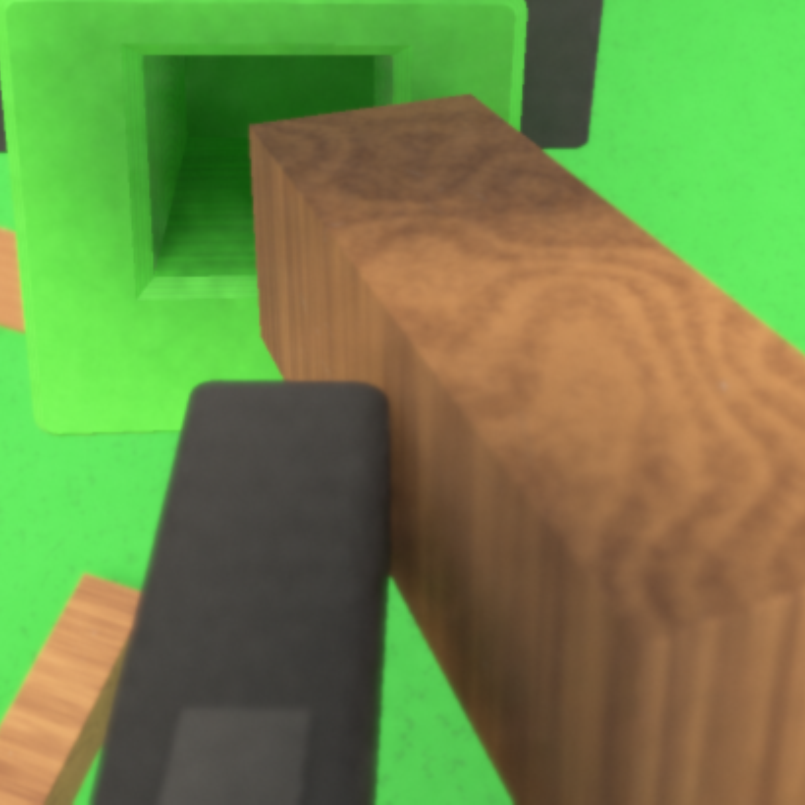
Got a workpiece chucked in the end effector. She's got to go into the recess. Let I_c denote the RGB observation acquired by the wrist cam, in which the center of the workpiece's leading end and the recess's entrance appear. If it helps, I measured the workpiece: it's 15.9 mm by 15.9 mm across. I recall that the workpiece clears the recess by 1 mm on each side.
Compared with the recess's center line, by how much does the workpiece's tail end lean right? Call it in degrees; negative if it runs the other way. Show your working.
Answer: Leading end at (365, 214)
30 mm back along its center line: (569, 458)
If it were straight, that would be at (390, 494)
The difference has a component of 182.3 px right
At about 20.43 px/mm, that's 182.3 / 20.43 = 8.9 mm
Its tail end leans asin(8.9 / 30) = 17° that way, so its leading end points left
So: 17
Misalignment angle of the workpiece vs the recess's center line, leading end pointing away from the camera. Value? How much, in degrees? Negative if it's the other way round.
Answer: 1
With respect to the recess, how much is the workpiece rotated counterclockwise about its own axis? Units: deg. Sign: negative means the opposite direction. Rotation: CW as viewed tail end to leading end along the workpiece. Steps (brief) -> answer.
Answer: Across its leading end, its midline runs from (254, 233) to (468, 195)
Matched to the recess, that would run from (254, 230) to (468, 198)
So it's rolled about 2° counterclockwise
So: 2
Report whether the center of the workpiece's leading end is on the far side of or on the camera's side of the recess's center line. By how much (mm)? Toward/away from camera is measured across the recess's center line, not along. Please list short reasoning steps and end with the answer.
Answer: Leading end at (365, 214), recess at (270, 175)
Gap along the axis ≈ 5.5 mm
Pushed straight in, it lands at (362, 181)
Its miss has a component of 6.5 px away from the camera
Scale that way ≈ 12.31 px/mm
Offset = 6.5 / 12.31 = 0.5 mm
So: far side, 0.5 mm
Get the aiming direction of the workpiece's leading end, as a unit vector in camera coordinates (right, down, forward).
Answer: [-0.40, -0.32, 0.86]
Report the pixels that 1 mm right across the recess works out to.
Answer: 13.8
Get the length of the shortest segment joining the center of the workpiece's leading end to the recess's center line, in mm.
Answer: 6.7 mm
